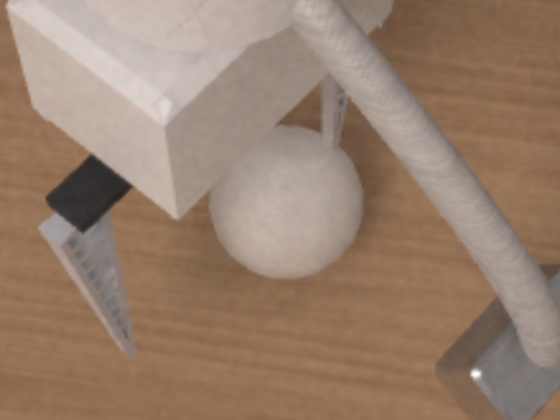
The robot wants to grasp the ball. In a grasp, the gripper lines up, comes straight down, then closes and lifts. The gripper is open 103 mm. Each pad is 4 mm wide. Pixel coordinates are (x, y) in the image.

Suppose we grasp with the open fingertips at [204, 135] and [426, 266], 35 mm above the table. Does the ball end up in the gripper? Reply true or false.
true
